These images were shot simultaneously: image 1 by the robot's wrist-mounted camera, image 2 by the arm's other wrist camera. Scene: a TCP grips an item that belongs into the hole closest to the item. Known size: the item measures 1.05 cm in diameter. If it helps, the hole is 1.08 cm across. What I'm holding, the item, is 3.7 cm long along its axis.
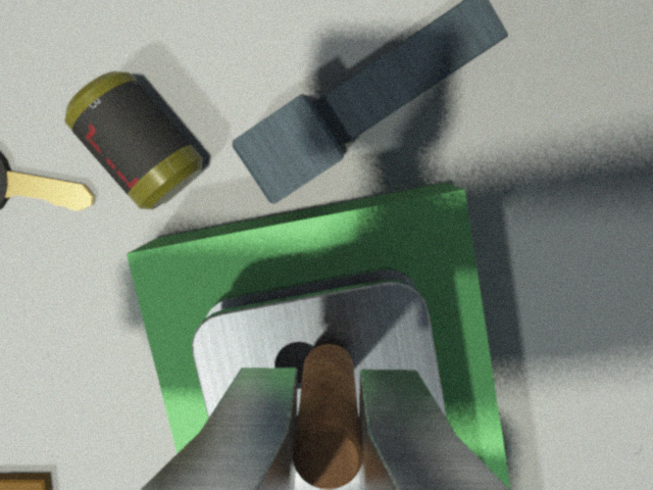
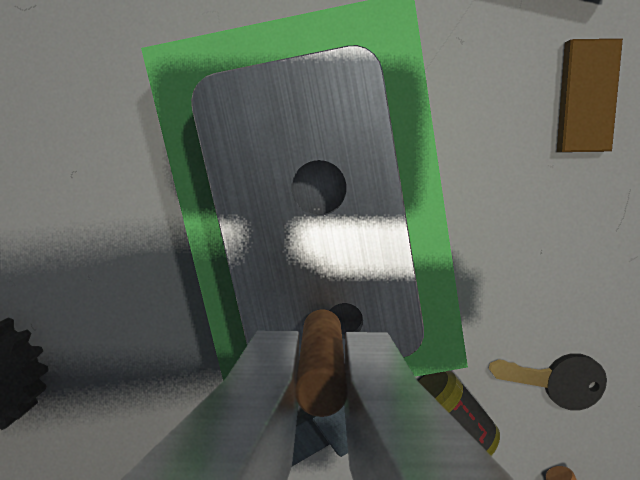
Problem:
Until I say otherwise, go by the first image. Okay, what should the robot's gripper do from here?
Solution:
Move the item 6.3 mm left and 1.2 mm to the far side. Then push it straight in.
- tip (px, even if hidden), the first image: [328, 366]
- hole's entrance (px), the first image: [299, 365]
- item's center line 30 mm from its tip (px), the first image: [327, 436]
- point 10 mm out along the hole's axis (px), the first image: [296, 384]
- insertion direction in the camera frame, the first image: [0.01, -0.17, 0.99]
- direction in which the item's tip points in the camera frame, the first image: [0.01, -0.17, 0.99]
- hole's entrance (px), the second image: [344, 321]
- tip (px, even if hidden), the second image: [322, 326]
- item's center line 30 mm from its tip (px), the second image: [321, 377]
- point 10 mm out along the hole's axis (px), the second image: [346, 334]
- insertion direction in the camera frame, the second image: [0.01, -0.17, 0.99]
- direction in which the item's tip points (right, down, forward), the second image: [0.01, -0.17, 0.99]
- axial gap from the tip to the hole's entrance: 2.6 mm
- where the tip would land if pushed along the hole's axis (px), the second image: [322, 323]
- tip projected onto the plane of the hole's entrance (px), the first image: [328, 362]
